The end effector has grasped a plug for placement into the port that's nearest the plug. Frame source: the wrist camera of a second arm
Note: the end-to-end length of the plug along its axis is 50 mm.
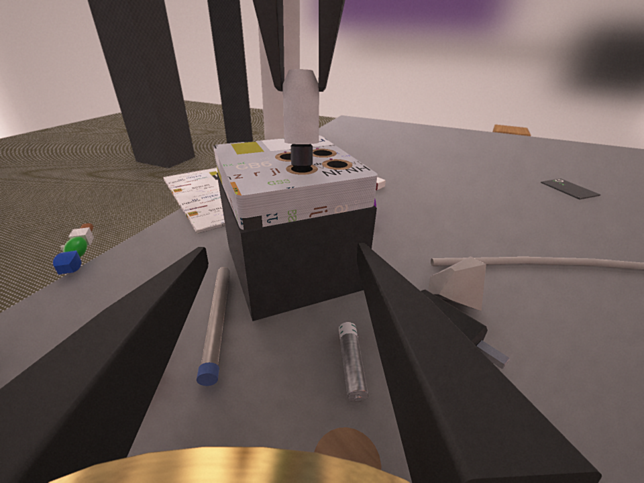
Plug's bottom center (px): [301, 167]
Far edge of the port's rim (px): [301, 164]
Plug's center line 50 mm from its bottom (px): [300, 71]
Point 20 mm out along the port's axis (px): [301, 134]
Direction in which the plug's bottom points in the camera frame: [-0.01, 0.92, 0.39]
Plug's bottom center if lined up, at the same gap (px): [301, 167]
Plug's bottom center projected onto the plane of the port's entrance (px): [302, 168]
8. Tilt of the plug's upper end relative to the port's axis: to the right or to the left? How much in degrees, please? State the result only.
0.0°
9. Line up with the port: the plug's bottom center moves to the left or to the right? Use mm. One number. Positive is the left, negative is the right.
0.0
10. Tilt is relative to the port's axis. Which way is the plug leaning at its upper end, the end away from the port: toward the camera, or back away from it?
Back away from it
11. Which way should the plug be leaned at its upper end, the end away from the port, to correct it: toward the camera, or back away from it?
Toward the camera
